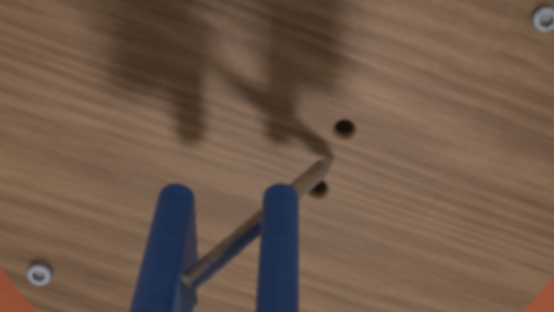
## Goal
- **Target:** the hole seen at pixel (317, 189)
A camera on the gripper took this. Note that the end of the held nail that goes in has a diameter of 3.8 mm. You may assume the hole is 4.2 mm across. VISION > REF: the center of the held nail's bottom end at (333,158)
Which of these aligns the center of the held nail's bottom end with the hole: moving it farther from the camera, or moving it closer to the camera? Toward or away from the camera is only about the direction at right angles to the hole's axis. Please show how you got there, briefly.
Tip at (333,158), hole at (317,189)
Gap along the axis ≈ 0.3 mm
Pushed straight in, it lands at (333,157)
Its miss has a component of 30.8 px closer to the camera
Scale that way ≈ 3.93 px/mm
Offset = 30.8 / 3.93 = 7.8 mm
Final answer: farther

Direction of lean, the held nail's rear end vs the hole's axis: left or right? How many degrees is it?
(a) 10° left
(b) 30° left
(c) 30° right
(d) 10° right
b

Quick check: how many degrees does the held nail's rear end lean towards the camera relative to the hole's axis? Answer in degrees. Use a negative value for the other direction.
6

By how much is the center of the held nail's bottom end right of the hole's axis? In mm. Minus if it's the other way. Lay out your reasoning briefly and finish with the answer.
Tip at (333,158), hole at (317,189)
Gap along the axis ≈ 0.3 mm
Pushed straight in, it lands at (333,157)
Its miss has a component of 17.3 px right
Scale that way ≈ 4.48 px/mm
Offset = 17.3 / 4.48 = 3.9 mm
Final answer: 3.9

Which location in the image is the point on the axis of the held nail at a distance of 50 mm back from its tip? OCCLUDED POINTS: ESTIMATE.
(194,278)

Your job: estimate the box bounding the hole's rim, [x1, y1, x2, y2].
[308, 181, 326, 197]

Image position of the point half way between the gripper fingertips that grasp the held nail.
(230,227)

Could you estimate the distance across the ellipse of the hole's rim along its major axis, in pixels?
19 px

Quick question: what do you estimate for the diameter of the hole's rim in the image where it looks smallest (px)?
16 px

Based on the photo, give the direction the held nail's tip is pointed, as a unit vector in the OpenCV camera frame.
[0.51, -0.19, 0.84]
